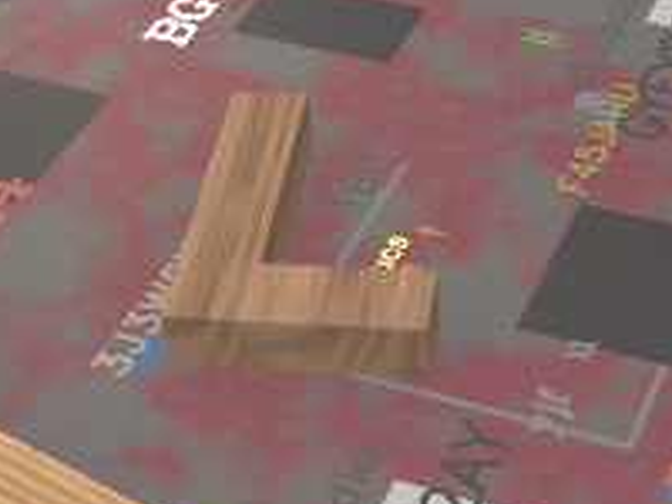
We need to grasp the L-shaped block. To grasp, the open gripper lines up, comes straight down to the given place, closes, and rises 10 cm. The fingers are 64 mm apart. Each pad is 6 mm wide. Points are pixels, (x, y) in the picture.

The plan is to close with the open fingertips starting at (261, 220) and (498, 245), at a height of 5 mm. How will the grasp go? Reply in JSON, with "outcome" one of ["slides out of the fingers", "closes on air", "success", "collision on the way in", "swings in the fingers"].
{"outcome": "collision on the way in"}
